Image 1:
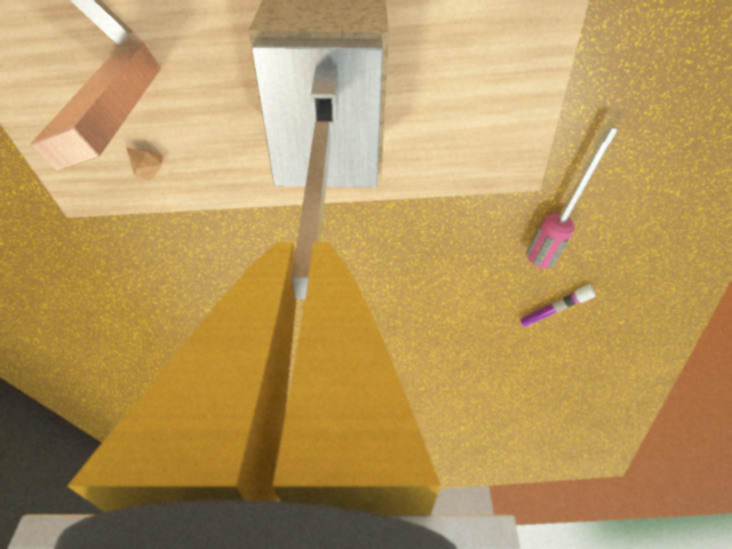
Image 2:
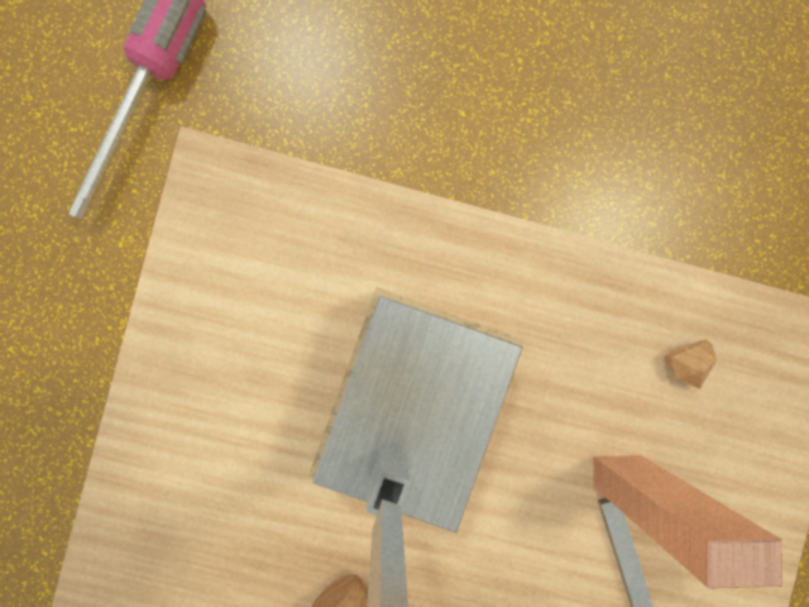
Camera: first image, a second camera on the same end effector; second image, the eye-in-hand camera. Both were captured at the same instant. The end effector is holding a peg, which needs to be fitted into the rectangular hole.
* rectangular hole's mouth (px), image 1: [323, 110]
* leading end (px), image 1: [323, 132]
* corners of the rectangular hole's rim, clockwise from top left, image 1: [314, 98], [331, 98], [332, 122], [316, 121]
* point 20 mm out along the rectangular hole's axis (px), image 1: [320, 135]
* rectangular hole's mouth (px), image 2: [388, 496]
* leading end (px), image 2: [386, 517]
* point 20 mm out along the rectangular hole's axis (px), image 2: [388, 523]
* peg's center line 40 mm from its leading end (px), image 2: [386, 596]
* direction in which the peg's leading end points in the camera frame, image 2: [-0.03, 0.00, 1.00]
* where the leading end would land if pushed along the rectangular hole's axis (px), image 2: [386, 495]
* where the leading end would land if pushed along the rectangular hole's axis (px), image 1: [325, 111]
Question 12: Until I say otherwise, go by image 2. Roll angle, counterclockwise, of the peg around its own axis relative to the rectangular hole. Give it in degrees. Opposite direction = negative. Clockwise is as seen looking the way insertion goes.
1
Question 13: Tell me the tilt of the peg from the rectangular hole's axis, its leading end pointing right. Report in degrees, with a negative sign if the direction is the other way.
0
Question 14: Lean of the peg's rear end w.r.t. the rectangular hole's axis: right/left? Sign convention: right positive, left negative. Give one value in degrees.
0
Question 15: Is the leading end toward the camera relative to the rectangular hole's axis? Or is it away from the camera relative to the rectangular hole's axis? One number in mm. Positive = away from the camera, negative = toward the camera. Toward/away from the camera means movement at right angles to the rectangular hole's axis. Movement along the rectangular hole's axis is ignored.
-0.5
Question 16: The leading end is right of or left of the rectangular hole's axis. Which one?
left
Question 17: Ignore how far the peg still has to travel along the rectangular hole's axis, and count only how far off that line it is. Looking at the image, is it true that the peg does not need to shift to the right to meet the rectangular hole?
No
